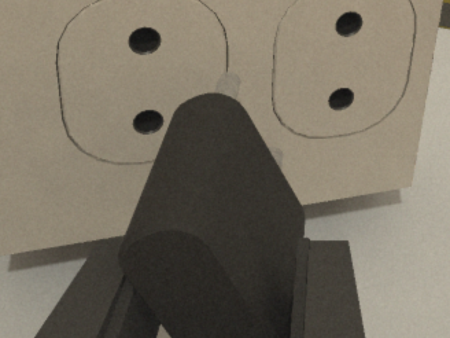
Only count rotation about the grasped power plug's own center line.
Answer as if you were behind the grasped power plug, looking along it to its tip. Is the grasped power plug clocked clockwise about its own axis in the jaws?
No
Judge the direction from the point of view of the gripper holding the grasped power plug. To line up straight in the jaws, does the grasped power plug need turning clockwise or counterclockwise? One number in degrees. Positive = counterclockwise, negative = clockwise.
-25
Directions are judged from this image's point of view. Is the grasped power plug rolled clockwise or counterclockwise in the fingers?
Counterclockwise
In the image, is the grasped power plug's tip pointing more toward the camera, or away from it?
Away
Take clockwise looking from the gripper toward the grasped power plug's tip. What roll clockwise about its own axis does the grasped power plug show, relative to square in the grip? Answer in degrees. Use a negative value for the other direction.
-25
